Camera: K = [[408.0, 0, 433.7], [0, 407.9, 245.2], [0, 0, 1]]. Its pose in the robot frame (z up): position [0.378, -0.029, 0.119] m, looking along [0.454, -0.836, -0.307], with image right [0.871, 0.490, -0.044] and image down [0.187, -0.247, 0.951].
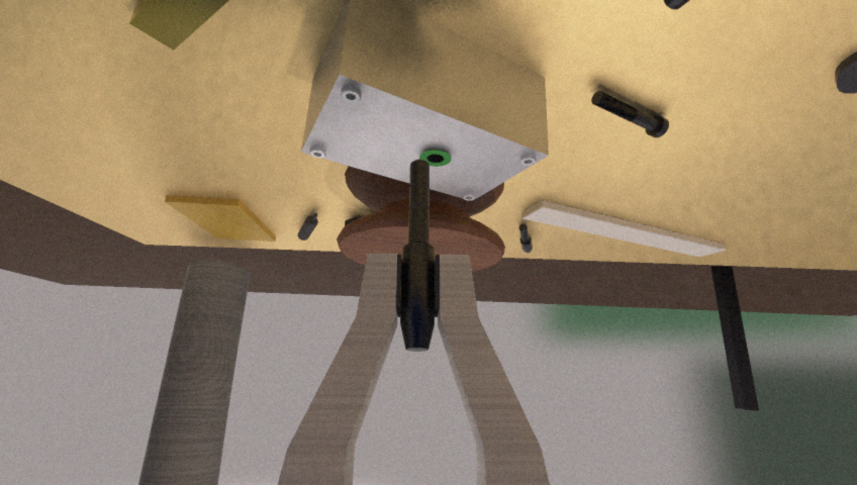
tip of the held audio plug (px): [419, 163]
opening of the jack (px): [435, 158]
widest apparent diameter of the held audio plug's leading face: 14 px
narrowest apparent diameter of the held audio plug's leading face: 8 px
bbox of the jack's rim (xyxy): [426, 153, 444, 162]
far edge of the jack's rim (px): [435, 162]
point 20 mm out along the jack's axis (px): [433, 205]
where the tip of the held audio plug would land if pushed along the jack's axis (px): [422, 120]
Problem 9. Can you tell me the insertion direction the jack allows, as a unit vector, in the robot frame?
[0.00, 0.00, -1.00]
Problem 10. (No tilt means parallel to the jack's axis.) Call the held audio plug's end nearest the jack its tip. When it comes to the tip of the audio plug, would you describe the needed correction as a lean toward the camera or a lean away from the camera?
Toward
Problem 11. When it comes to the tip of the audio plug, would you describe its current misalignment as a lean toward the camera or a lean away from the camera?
Away
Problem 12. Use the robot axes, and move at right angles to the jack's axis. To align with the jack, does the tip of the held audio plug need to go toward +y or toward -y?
-y
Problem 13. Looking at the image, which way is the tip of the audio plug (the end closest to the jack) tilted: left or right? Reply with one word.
left
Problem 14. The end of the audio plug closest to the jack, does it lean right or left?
It leans left.
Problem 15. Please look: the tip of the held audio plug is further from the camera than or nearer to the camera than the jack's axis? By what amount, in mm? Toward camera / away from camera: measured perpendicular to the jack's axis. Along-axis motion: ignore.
nearer, 24.2 mm
